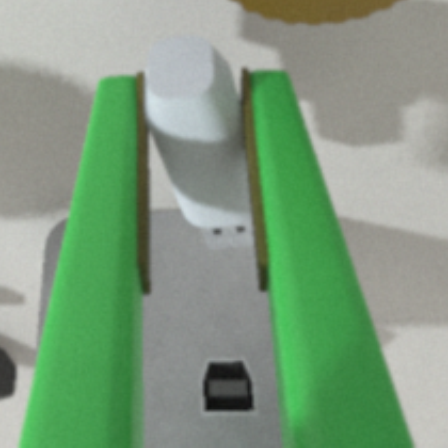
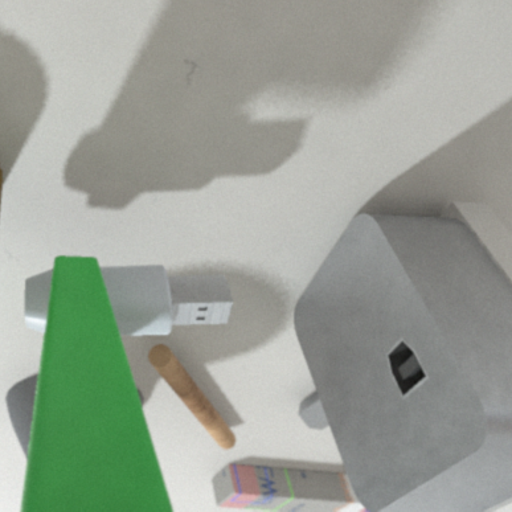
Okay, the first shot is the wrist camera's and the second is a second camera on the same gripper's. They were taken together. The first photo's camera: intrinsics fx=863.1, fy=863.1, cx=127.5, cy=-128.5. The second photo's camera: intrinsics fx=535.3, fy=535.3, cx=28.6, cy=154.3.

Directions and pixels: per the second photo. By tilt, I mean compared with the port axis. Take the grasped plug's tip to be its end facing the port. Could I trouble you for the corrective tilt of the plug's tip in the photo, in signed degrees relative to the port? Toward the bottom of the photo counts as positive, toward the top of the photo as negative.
+4°
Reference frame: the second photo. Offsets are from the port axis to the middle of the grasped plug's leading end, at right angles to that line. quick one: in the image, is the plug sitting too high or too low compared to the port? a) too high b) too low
a
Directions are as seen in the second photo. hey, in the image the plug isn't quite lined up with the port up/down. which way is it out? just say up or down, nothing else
up
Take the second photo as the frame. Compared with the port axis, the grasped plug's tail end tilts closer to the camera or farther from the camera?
Farther
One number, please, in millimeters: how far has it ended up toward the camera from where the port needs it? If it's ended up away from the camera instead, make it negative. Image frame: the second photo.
-3.9 mm
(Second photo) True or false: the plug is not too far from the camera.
False
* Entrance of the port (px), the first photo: x=227, y=386
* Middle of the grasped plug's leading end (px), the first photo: x=233, y=224
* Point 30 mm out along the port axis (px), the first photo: x=222, y=311
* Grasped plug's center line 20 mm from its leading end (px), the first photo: x=210, y=156
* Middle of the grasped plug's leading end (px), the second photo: x=226, y=297
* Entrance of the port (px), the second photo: x=404, y=366
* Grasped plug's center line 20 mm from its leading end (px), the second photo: x=128, y=300
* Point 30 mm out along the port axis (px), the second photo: x=249, y=359
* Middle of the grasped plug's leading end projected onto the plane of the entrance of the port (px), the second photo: x=383, y=304
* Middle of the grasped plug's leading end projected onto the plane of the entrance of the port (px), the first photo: x=237, y=312
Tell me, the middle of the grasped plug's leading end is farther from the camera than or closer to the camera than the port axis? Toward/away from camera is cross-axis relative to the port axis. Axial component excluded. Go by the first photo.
Farther
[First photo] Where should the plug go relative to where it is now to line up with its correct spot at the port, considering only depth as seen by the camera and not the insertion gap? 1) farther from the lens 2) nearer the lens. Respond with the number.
2
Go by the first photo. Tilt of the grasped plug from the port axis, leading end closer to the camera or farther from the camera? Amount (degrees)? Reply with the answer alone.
0°
